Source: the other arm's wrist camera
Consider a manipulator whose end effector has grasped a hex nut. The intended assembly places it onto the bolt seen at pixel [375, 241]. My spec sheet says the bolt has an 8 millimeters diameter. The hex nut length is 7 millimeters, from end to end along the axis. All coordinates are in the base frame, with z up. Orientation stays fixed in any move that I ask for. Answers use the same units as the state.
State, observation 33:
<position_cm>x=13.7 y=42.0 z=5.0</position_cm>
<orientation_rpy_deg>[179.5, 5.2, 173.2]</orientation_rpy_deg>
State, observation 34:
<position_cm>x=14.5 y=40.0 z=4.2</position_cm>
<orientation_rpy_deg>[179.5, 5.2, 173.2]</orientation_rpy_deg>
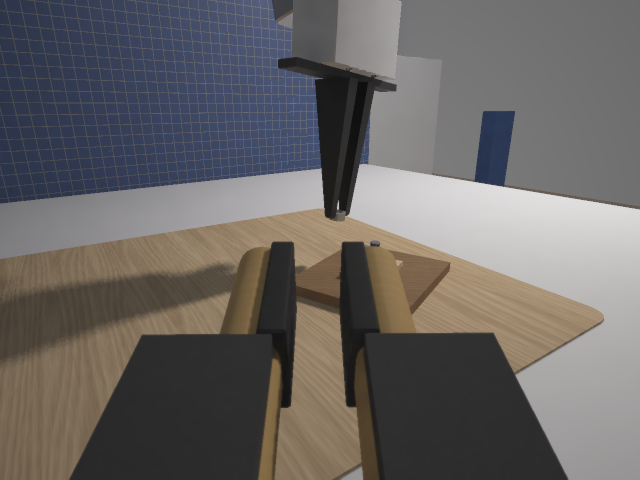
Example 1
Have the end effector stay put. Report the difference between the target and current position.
x=0.0 y=0.0 z=0.0
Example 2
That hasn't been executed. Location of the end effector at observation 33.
x=13.7 y=42.0 z=5.0
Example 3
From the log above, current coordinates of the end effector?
x=14.5 y=40.0 z=4.2
